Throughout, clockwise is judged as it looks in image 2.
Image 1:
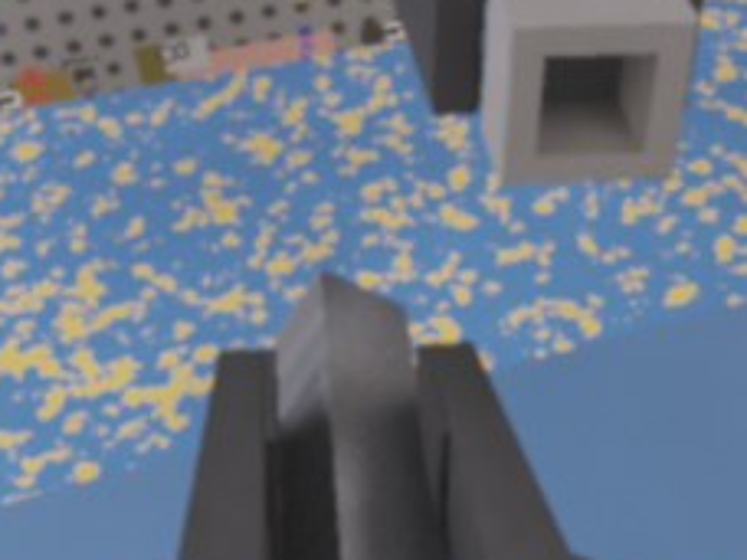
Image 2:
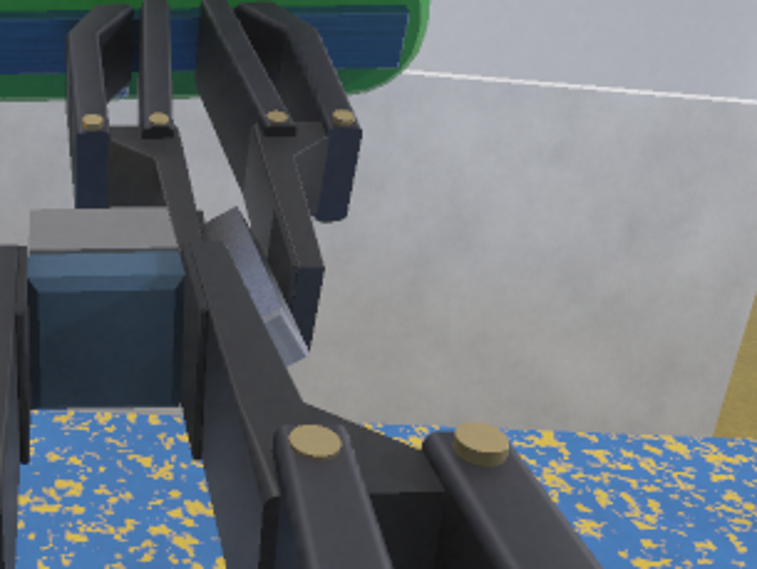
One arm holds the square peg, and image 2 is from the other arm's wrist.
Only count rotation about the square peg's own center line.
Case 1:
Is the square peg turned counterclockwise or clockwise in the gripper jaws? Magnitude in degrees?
30° counterclockwise
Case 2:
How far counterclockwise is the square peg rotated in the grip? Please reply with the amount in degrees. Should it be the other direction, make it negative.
+30
